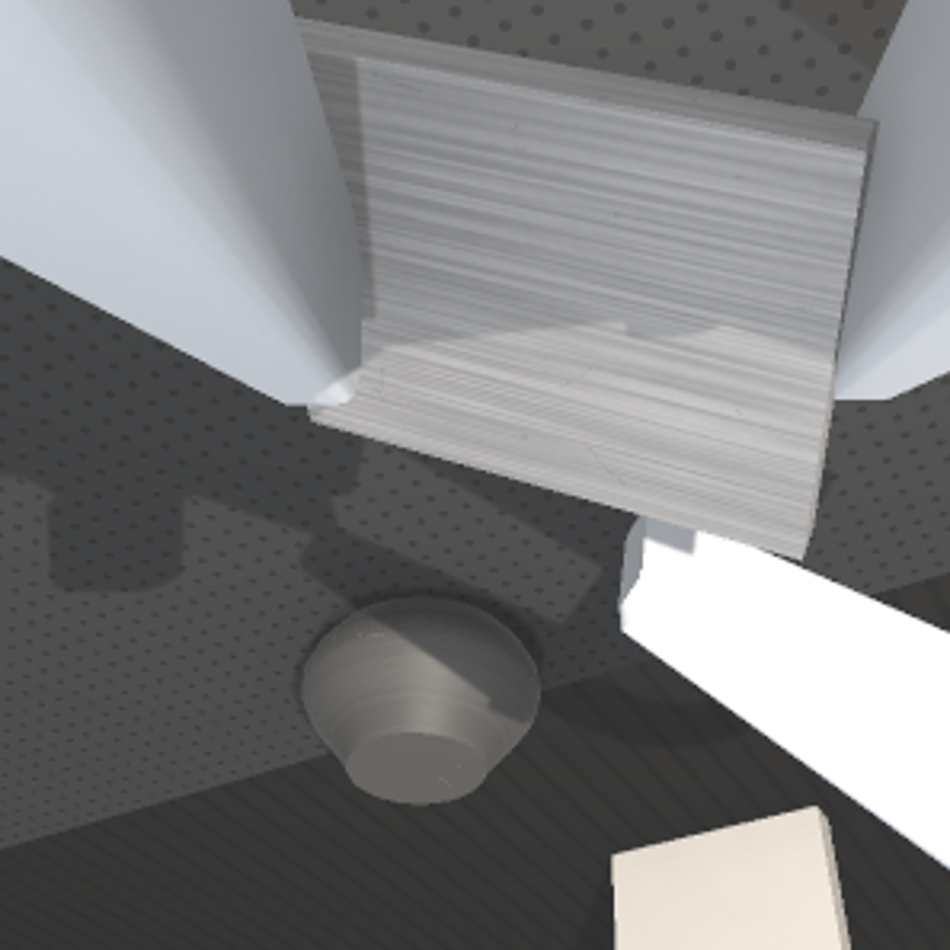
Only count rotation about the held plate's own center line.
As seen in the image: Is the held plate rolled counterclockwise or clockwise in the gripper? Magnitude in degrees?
clockwise, 22°
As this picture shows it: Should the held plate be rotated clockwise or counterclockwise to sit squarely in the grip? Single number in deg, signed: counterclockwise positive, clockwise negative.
22
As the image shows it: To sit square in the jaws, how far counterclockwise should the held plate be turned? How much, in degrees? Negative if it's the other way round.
22
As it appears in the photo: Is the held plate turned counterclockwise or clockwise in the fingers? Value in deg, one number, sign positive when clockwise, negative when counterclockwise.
22
